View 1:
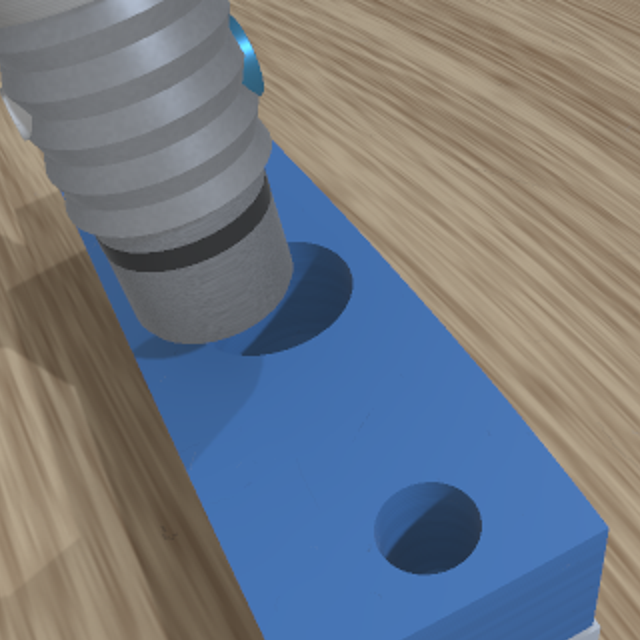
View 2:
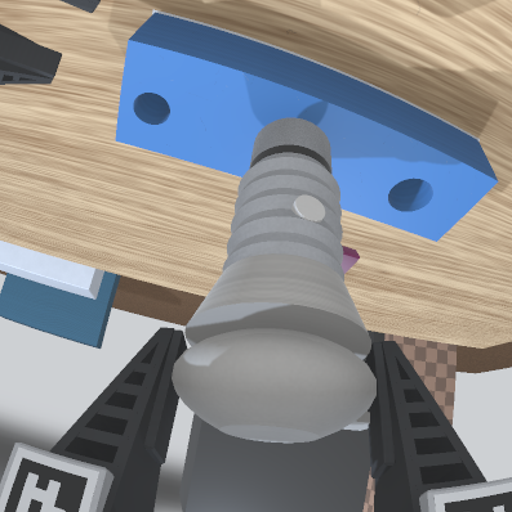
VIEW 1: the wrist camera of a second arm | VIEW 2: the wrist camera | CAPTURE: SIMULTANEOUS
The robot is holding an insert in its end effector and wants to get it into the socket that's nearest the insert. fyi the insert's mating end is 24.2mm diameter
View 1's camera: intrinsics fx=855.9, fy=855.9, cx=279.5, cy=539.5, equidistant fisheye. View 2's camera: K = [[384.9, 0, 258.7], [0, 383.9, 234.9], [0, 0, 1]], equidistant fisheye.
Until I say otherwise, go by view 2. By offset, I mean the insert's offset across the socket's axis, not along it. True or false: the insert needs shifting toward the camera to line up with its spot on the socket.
False
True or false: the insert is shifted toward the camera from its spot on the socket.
True
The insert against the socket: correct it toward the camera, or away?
away
